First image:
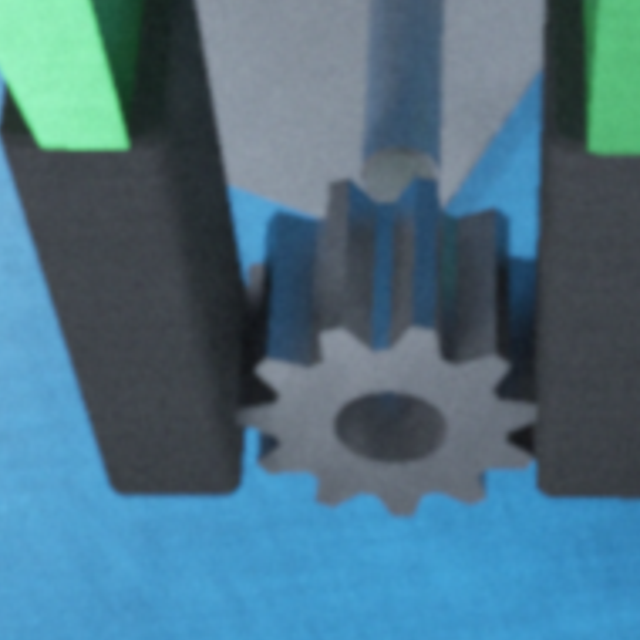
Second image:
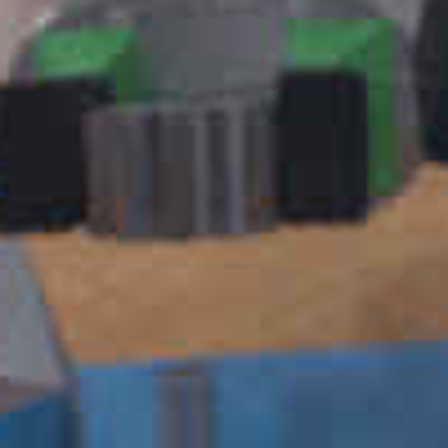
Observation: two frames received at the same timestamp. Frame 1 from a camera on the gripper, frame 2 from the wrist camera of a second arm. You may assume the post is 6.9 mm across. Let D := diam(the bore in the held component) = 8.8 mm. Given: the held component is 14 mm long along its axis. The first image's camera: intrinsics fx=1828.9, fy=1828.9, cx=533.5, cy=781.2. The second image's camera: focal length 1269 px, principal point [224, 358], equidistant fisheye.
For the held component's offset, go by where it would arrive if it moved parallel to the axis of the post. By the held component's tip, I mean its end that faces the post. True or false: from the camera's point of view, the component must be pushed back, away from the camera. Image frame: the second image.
False
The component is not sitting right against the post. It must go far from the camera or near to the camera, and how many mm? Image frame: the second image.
Near to the camera, by 4.5 mm.
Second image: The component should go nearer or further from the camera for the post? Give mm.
Nearer, 4.5 mm.
